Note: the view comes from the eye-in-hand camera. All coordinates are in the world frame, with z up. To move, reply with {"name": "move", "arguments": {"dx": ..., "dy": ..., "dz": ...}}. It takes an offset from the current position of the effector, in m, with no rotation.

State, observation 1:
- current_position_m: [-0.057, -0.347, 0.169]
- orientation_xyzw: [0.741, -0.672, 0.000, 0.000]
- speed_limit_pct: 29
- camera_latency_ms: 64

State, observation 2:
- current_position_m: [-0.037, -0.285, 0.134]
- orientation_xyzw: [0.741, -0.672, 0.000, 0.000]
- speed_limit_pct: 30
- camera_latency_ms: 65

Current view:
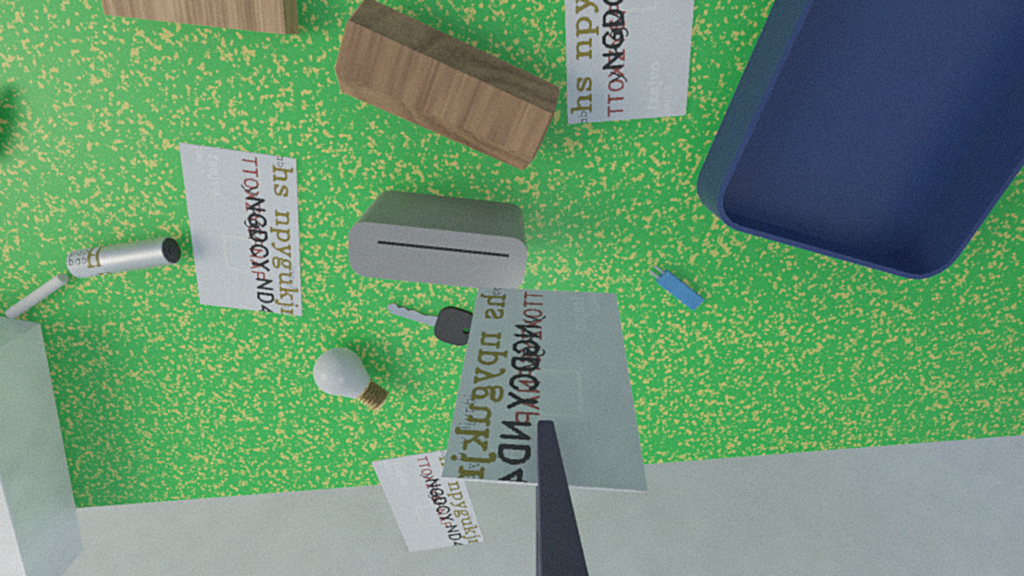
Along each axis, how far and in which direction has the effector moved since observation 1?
[0.020, 0.062, -0.035]
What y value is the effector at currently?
-0.285
